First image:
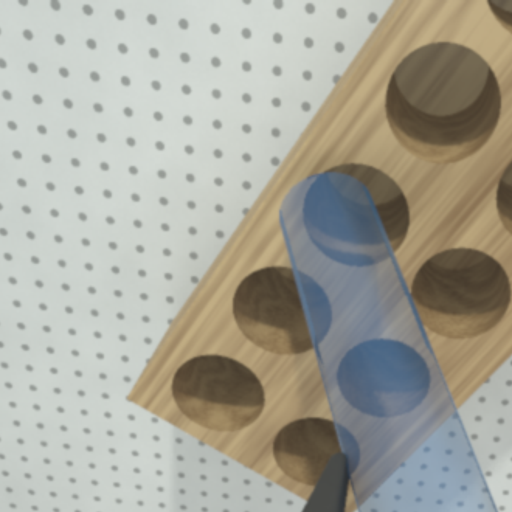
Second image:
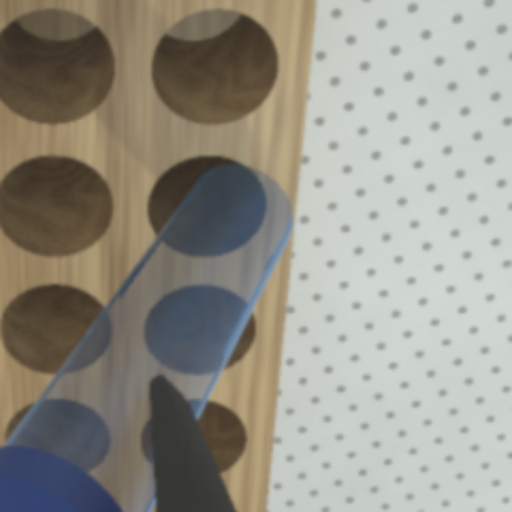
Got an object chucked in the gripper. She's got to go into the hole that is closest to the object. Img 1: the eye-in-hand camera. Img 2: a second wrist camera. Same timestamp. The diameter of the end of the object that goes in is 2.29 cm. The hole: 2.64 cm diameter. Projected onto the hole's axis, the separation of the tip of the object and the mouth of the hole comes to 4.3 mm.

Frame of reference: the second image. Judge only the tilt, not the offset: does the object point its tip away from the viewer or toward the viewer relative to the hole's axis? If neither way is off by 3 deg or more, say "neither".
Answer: away

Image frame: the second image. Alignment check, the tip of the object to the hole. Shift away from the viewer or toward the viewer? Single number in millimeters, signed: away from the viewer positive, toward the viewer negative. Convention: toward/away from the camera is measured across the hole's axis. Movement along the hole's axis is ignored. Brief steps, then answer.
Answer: The second image: tip at [242, 210], hole at [206, 207]
The first image: tip at [326, 211], hole at [356, 216]
Let g be the gap along the axis, d the offset away from the second image's camera, and s the offset to the right in the second image
s ≈ 7.4 mm
In the second image it looks 1.9 mm out along the axis: 0.54 g + 0.84 d - 0.02 s = 1.9
In the first image it looks 0.6 mm out along the axis: 0.36 g - 0.92 d - 0.16 s = 0.6
Solving: g = 4.2 mm, d = -0.3 mm
So: 0.3

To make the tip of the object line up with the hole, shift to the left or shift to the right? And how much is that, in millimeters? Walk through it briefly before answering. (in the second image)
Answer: Tip at [242, 210], hole at [206, 207]
Gap along the axis ≈ 4.3 mm
Pushed straight in, it lands at [239, 199]
Its miss has a component of 33.6 px to the right
Scale that way ≈ 4.56 px/mm
Offset = 33.6 / 4.56 = 7.4 mm
So: 7.4 mm left

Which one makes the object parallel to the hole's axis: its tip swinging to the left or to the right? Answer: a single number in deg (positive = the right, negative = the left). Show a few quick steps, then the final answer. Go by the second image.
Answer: Tip at [242, 210]
50 mm back along its center line: [163, 339]
If it were straight, that would be at [280, 365]
The difference has a component of 109.3 px to the left
At about 5.75 px/mm, that's 109.3 / 5.75 = 19.0 mm
Its tail end leans asin(19.0 / 50) = 22° that way, so its tip points to the right
So: -22
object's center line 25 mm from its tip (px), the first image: [349, 279]
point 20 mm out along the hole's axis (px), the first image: [349, 248]
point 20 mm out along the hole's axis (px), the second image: [216, 260]
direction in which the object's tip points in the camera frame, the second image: [0.41, -0.34, 0.85]
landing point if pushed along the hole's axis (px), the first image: [328, 205]
